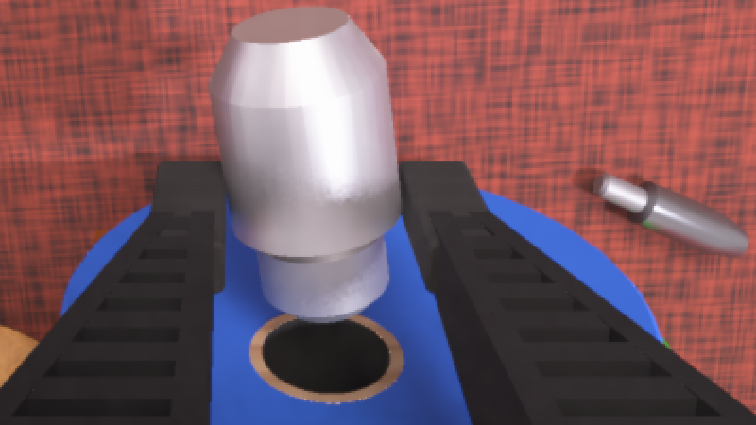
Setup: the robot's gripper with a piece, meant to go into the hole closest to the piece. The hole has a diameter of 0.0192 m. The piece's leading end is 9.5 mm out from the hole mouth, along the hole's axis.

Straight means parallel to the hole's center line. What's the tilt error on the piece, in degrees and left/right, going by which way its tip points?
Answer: 8° right

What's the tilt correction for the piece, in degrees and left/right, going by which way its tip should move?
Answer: 8° left

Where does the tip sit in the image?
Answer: (327, 296)

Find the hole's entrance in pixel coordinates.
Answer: (325, 352)

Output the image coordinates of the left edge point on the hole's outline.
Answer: (261, 348)

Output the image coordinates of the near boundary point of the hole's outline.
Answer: (324, 394)

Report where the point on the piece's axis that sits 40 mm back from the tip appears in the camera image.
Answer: (292, 40)

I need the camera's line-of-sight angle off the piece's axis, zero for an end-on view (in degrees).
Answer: 57°

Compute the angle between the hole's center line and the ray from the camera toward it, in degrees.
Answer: 55°

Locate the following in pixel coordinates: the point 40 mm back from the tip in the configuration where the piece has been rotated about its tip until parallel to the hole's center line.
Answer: (336, 38)

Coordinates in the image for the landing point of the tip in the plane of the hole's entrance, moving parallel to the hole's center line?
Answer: (325, 352)
